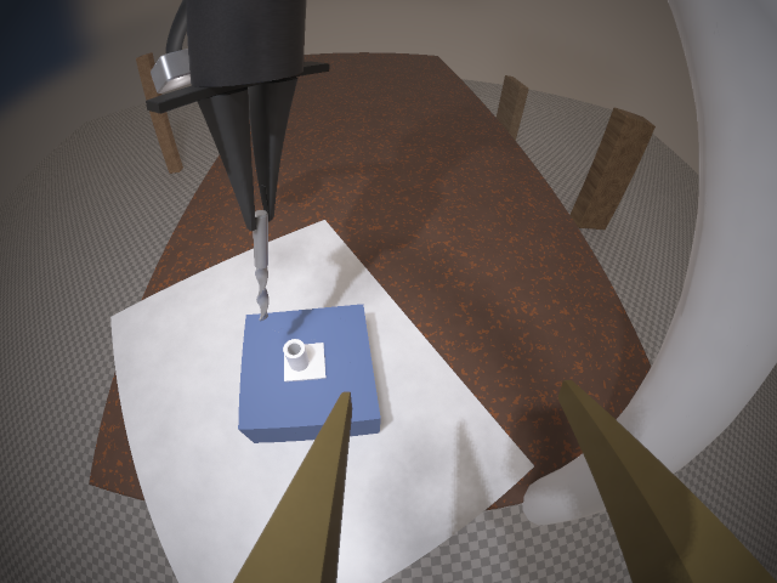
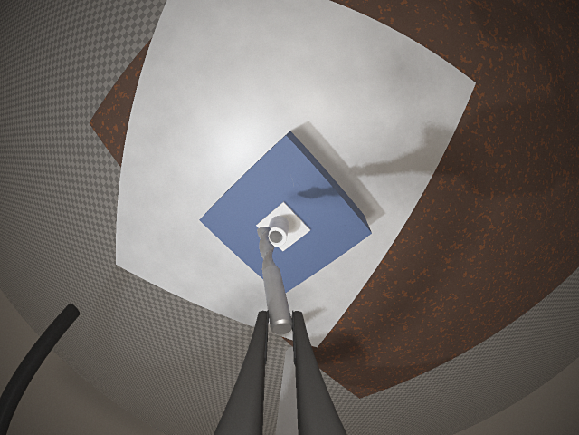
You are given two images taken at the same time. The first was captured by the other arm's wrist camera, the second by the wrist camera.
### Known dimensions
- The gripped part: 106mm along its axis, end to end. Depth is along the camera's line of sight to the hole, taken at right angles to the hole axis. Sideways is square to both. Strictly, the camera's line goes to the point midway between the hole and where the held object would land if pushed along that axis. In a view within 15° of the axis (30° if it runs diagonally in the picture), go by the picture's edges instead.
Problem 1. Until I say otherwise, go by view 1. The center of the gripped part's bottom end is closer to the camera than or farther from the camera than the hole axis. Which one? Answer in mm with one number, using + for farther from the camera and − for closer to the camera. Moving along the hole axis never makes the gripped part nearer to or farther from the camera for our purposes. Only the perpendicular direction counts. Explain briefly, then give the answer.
View 1: leading end at [263, 317], hole at [294, 348]
View 2: leading end at [263, 229], hole at [275, 237]
Let g be the gap along the axis, d the offset away from view 1's camera, and s the offset to the right in view 1
s ≈ -16.3 mm
In view 1 it looks 35.5 mm out along the axis: 0.53 g + 0.85 d + 0.04 s = 35.5
In view 2 it looks -3.7 mm out along the axis: 0.49 g - 0.85 d + 0.19 s = -3.7
Solving: g = 34.9 mm, d = 20.8 mm
So: 20.8
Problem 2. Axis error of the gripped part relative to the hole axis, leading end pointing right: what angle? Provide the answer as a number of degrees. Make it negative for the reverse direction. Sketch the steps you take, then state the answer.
Leading end at [263, 317]
50 mm back along its center line: [261, 274]
If it were straight, that would be at [249, 281]
The difference has a component of 13.9 px right
At about 1.21 px/mm, that's 13.9 / 1.21 = 11.5 mm
Its tail end leans asin(11.5 / 50) = 13° that way, so its leading end points left
So: -13
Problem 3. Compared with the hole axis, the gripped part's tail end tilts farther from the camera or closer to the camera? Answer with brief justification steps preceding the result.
If it were straight, the gripped part would be seen about 39° from end-on
It's seen about 45° from end-on
Its tail end leans 45 - 39 = 6° farther from the camera, so its leading end points closer to the camera
So: Farther
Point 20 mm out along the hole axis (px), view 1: [290, 337]
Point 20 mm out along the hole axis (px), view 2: [273, 247]
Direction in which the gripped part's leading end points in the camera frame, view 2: [-0.16, -0.43, 0.89]
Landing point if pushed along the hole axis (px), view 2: [270, 212]
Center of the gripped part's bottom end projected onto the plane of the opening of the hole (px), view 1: [272, 337]
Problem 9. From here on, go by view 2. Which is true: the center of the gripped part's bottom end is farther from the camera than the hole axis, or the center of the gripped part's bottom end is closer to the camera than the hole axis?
Closer
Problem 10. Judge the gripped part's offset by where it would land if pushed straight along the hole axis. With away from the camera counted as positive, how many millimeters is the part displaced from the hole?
-23.3 mm
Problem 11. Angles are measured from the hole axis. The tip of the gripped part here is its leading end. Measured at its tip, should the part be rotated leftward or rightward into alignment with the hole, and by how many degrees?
Rightward, 14°
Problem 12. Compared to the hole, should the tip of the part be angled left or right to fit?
Right.
